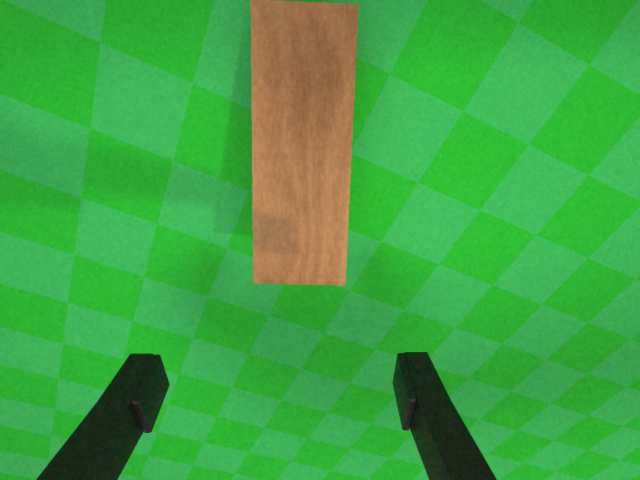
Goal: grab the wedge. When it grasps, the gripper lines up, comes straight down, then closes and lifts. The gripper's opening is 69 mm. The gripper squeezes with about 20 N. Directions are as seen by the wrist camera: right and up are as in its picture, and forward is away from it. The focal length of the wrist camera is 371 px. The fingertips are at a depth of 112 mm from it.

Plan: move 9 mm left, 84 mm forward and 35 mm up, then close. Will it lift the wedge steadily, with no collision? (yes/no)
yes

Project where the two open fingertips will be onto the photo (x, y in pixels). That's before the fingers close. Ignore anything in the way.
[214, 246] and [345, 246]

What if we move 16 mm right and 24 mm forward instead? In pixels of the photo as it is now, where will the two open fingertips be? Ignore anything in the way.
[237, 346] and [426, 345]

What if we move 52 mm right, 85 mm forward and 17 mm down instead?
[330, 345] and [459, 344]
